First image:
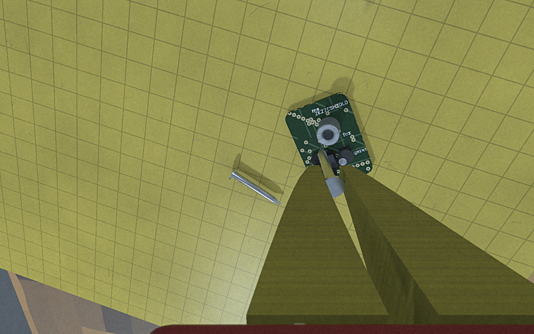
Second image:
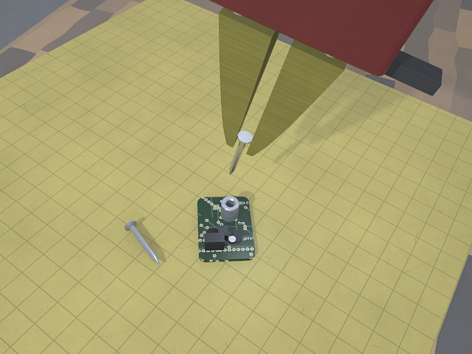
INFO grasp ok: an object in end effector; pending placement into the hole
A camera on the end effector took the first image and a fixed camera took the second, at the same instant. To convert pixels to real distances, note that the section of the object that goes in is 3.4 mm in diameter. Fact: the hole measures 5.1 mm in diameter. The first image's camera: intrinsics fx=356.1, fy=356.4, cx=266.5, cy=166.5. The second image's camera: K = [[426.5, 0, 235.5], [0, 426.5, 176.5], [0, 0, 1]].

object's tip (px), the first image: (320, 149)
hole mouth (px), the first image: (327, 135)
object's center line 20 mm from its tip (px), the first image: (328, 171)
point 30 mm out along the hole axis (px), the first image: (324, 163)
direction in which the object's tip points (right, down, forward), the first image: [0.00, -0.43, 0.90]
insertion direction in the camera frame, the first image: [0.20, -0.43, 0.88]
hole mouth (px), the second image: (230, 202)
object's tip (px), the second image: (229, 174)
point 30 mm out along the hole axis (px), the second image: (233, 168)
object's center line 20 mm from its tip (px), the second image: (239, 151)
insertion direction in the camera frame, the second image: [-0.06, 0.65, 0.76]
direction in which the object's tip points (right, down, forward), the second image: [-0.25, 0.58, 0.78]
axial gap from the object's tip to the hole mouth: 22 mm
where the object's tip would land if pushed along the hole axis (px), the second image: (228, 199)
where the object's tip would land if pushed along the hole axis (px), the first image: (323, 130)
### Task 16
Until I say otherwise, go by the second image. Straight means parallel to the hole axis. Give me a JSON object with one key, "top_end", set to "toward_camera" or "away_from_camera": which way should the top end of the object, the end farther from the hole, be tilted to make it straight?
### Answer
{"top_end": "away_from_camera"}
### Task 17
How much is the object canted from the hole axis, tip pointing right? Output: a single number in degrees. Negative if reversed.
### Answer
-11
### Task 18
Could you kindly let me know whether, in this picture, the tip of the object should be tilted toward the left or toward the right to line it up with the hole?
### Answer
The tip should be tilted toward the right.
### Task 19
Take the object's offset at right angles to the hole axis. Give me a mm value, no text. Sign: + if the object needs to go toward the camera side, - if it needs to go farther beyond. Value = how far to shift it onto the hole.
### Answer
3
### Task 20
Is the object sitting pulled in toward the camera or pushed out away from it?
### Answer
Pushed out away from the camera, 3 mm.
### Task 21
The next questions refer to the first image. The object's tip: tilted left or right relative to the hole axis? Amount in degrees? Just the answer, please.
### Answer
11 deg left
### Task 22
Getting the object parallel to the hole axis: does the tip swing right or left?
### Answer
right
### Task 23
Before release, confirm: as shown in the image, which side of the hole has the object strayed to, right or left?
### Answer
Left
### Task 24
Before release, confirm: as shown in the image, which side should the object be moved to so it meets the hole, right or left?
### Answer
Right
